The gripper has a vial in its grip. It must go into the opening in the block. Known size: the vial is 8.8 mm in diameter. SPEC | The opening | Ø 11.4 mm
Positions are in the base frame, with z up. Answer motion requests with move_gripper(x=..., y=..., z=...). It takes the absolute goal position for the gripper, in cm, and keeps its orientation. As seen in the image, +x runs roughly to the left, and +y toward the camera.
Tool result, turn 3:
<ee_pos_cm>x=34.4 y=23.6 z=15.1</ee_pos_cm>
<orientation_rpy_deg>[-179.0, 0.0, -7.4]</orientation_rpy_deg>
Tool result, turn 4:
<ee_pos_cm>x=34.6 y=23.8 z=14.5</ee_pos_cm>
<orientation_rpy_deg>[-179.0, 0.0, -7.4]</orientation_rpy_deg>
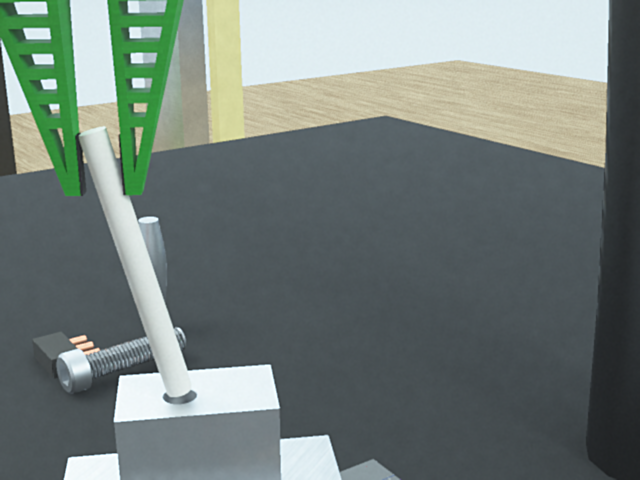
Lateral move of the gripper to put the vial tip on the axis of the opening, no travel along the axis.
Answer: move_gripper(x=34.6, y=23.8, z=14.5)
